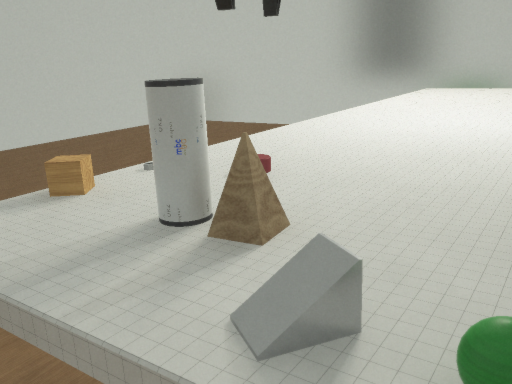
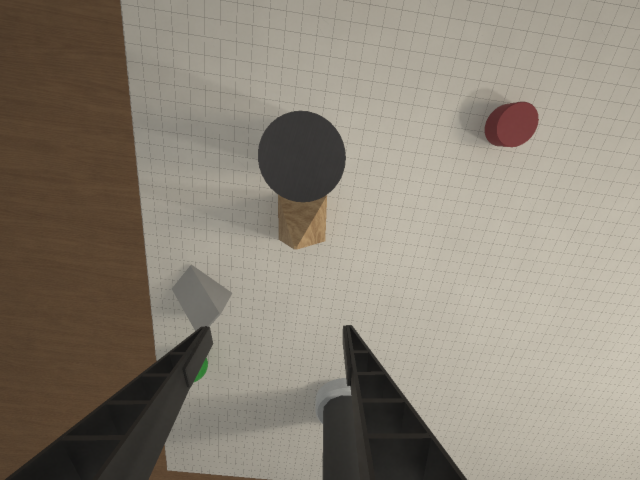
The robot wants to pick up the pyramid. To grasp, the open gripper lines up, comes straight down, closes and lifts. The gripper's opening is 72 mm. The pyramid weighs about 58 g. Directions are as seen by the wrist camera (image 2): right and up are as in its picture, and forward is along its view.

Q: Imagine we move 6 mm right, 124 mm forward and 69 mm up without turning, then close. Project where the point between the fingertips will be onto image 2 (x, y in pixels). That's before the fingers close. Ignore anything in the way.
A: (302, 223)

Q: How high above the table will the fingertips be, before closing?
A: 43 mm

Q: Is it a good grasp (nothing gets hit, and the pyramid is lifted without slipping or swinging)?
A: Yes

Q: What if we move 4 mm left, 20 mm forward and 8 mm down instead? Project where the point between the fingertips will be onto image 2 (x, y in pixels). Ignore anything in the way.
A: (276, 335)

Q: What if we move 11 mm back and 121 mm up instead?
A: (273, 104)
